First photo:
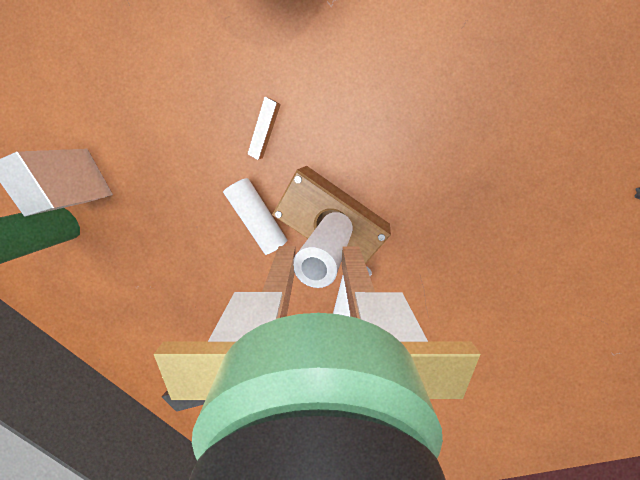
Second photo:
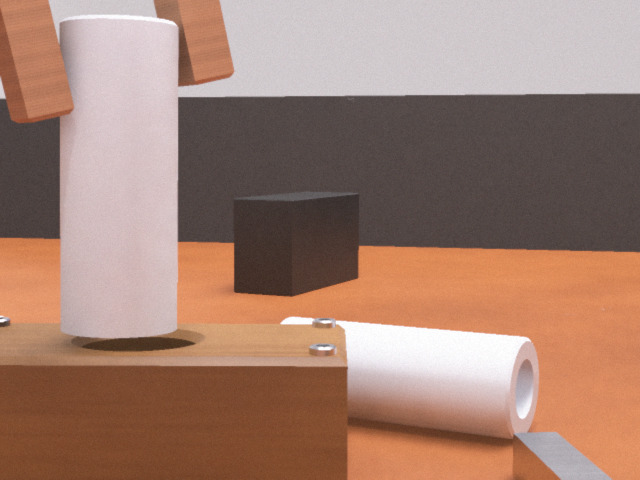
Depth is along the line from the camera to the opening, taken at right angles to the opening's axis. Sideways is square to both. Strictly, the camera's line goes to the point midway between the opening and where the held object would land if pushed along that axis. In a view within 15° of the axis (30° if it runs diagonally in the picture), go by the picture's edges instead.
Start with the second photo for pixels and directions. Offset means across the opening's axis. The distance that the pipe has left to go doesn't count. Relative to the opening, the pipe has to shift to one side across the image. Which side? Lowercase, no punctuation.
right

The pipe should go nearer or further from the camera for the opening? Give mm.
Further, 2 mm.
